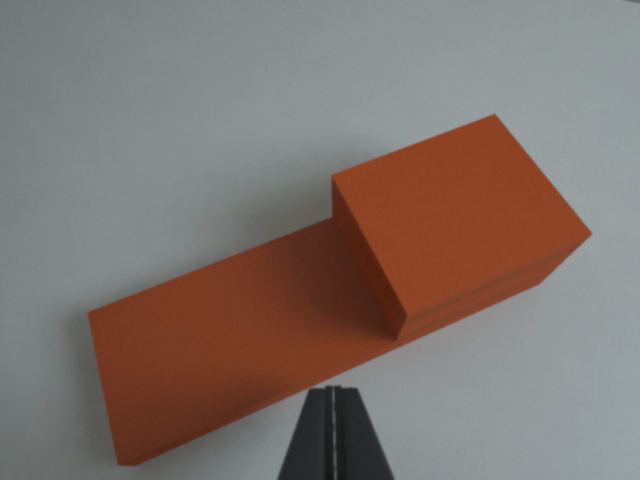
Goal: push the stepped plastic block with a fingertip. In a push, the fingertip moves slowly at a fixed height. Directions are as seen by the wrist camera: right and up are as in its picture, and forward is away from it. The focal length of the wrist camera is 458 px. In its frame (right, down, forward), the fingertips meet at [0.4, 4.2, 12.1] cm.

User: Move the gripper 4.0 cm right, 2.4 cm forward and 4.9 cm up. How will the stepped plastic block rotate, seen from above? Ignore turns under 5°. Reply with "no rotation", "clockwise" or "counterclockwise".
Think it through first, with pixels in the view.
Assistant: The push goes from [333, 399] to [458, 220].
In the view, it goes mostly up.
The center of mass is at [377, 265]. Projected to the push's height, it's at [379, 252].
The push's line passes right of the center of mass.
Pushing up, right of the center of mass, turns it counterclockwise.
Answer: counterclockwise
